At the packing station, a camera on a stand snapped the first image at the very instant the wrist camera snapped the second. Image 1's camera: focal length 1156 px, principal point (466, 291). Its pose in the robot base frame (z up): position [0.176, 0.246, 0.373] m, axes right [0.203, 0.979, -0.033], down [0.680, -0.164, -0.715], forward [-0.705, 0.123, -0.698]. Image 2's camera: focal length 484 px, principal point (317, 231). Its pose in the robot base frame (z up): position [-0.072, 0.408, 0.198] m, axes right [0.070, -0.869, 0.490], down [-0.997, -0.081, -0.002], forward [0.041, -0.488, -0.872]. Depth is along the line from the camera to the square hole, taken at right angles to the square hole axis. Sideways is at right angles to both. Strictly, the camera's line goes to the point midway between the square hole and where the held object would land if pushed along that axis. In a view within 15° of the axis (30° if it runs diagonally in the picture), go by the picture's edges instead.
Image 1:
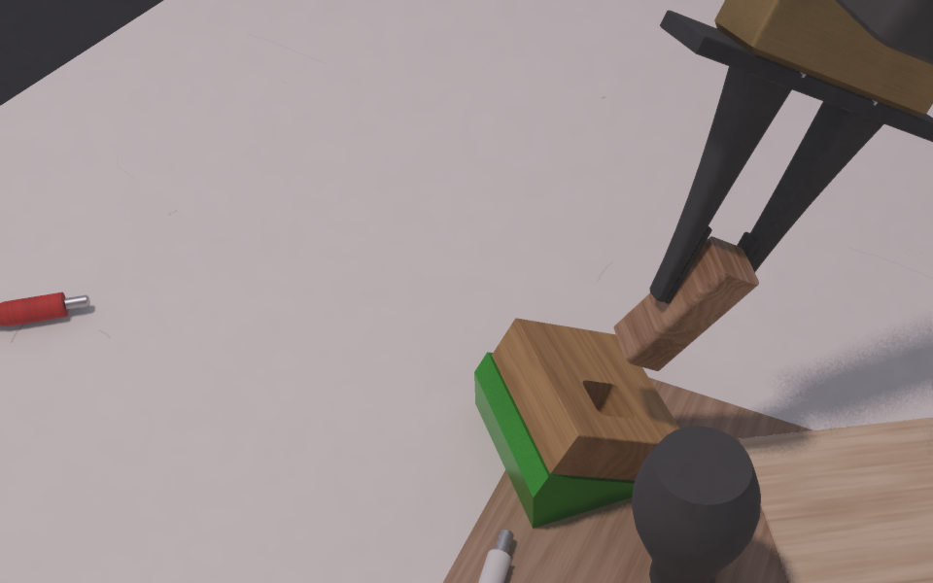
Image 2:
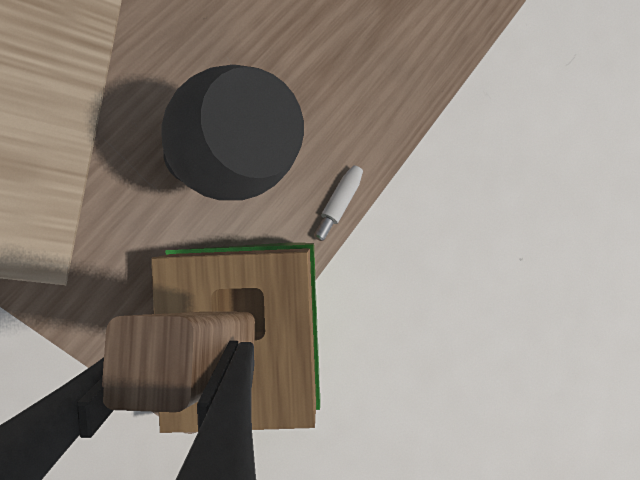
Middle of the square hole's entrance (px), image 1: (608, 399)
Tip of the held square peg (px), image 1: (636, 348)
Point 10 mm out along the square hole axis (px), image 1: (622, 380)
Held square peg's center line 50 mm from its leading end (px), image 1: (729, 265)
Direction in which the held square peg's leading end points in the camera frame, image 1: [-0.56, 0.61, 0.56]
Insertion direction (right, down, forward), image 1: [-0.45, 0.74, 0.50]
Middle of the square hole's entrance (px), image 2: (238, 314)
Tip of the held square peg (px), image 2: (224, 342)
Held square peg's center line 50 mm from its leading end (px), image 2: (153, 361)
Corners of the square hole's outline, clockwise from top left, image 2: (210, 289), (263, 287), (265, 339), (213, 341)
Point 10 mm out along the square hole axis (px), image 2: (232, 320)
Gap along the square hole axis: 23.6 mm
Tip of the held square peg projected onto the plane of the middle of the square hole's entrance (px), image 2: (238, 325)
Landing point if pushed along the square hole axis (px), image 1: (604, 392)
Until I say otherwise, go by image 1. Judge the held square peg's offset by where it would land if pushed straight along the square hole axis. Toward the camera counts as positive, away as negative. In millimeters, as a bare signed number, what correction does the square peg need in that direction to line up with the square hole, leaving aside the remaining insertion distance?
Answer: 2.7
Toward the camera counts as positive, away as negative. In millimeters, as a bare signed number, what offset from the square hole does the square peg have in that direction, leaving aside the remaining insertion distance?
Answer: -2.7
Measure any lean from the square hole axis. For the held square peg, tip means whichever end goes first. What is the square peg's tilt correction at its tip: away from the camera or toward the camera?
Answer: The tip needs 3° toward the camera.
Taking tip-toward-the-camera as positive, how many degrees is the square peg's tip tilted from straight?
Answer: -3 degrees
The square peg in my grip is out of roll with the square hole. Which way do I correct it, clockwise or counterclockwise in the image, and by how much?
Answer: Counterclockwise, by 2°.
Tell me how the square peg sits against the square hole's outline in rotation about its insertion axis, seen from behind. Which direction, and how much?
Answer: Clockwise, 2 degrees
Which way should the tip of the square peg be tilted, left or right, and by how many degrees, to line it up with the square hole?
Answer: Right, 10 degrees
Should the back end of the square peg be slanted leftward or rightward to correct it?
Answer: It should be slanted leftward.
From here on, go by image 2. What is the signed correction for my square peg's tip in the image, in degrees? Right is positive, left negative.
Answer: -5°
